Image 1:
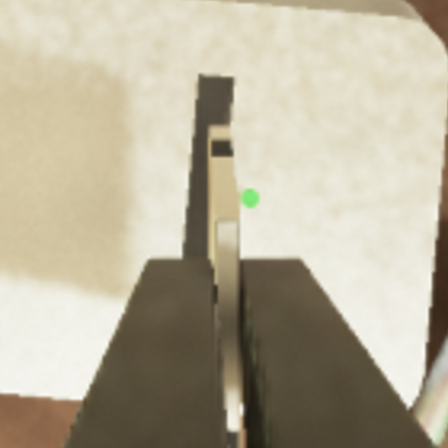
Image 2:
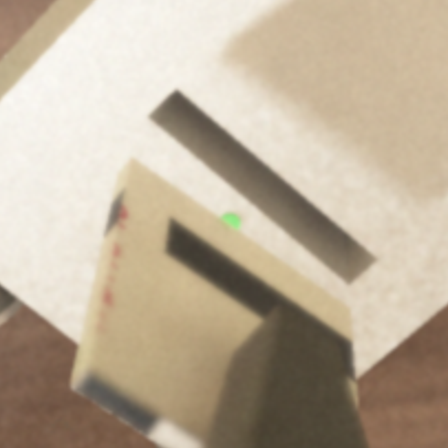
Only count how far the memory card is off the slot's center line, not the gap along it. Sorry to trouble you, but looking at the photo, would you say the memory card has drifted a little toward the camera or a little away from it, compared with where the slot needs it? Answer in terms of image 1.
away

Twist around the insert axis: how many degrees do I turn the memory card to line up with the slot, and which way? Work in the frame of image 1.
5°, clockwise

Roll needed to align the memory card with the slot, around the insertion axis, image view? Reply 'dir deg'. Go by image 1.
cw 5

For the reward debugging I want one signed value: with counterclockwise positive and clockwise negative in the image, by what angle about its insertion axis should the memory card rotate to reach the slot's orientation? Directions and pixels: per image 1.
-5°

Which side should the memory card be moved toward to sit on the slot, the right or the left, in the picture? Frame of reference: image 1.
left

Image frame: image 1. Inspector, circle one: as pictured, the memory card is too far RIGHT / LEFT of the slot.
Right
